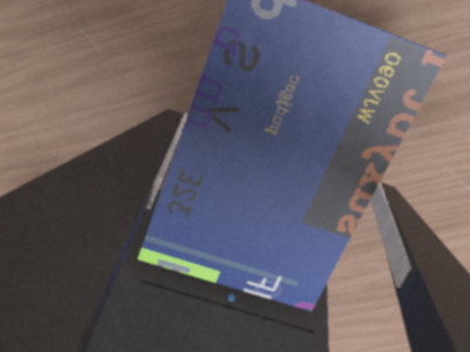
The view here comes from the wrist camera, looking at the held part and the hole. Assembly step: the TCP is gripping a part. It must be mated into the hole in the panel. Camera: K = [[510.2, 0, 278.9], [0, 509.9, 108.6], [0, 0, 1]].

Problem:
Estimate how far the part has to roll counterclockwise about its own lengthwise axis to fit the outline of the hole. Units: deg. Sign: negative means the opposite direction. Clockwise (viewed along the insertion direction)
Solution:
-1
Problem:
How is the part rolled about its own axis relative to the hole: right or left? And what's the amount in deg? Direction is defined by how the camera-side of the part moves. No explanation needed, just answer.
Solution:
right, 1°
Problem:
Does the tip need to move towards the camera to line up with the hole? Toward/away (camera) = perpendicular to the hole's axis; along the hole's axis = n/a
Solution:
yes
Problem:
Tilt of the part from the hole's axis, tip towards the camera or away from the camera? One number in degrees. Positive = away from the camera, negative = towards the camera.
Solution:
-8
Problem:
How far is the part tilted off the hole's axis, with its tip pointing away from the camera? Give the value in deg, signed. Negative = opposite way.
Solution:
-8
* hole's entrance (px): [229, 307]
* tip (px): [226, 285]
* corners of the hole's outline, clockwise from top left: [145, 280], [311, 329], [311, 333], [144, 283]
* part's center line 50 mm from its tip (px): [288, 143]
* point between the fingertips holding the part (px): [281, 155]
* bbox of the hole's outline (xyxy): [144, 280, 311, 333]
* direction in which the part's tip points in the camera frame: [-0.36, 0.86, 0.35]
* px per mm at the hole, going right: 3.4
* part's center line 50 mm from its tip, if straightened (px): [286, 156]
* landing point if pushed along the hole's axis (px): [221, 297]
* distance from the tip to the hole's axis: 3.9 mm
